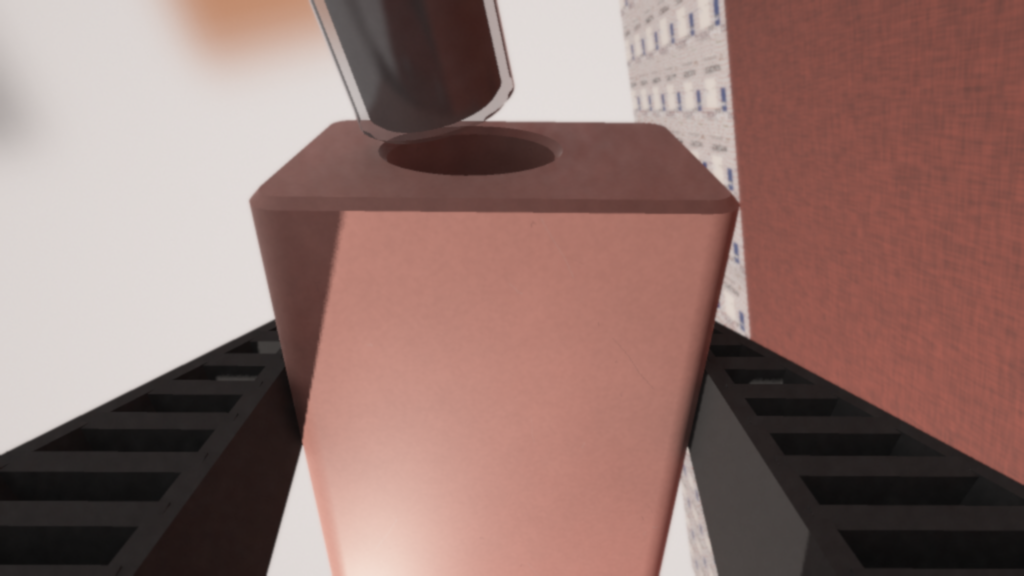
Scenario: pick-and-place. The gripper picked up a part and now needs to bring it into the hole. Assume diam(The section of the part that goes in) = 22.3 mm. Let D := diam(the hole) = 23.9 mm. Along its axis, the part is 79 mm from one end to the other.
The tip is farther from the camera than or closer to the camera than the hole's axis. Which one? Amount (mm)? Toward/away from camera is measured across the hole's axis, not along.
2.1 mm farther
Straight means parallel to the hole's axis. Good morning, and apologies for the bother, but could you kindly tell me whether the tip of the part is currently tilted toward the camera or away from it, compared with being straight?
Away
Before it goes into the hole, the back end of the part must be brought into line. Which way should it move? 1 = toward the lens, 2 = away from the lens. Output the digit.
2
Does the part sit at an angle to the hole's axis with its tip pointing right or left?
right
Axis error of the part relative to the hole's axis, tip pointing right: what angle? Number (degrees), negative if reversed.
14
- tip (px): (438, 109)
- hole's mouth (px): (471, 147)
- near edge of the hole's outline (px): (474, 173)
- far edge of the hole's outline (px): (468, 127)
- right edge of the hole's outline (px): (554, 146)
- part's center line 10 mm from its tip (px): (416, 35)
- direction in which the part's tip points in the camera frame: [0.21, 0.74, 0.64]
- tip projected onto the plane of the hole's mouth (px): (440, 144)
